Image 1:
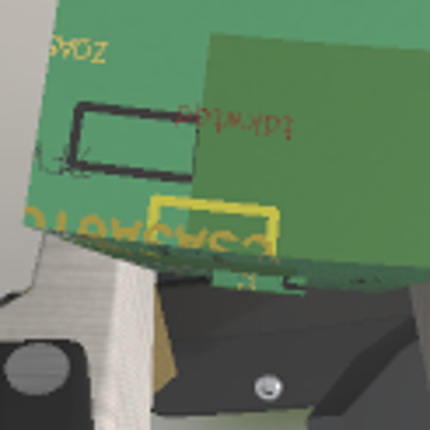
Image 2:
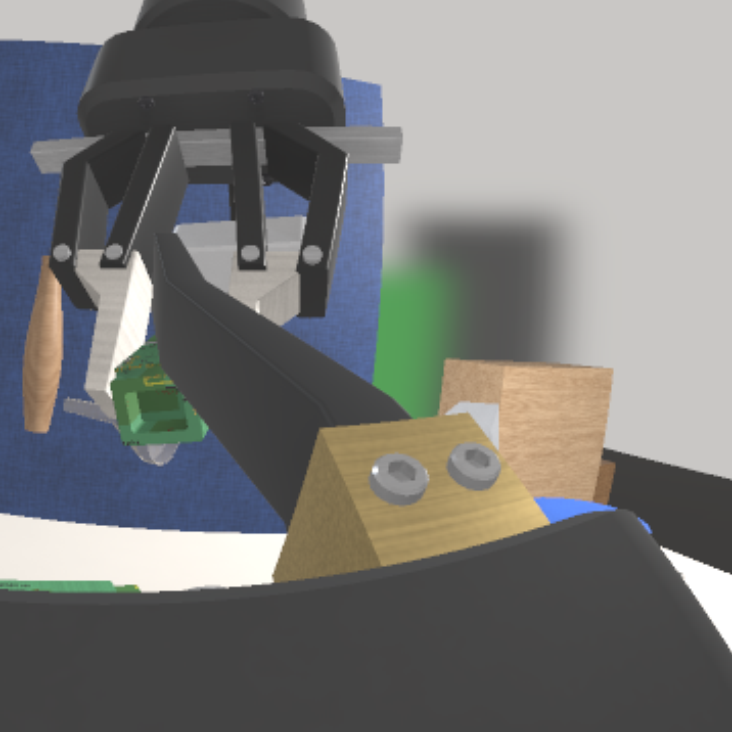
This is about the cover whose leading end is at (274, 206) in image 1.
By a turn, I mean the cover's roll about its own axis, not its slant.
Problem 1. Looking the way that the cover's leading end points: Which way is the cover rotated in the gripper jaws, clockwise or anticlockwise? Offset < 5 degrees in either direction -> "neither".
Clockwise

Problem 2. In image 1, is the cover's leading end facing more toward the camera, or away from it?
Away

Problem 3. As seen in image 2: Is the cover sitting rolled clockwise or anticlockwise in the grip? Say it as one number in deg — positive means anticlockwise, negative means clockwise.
10
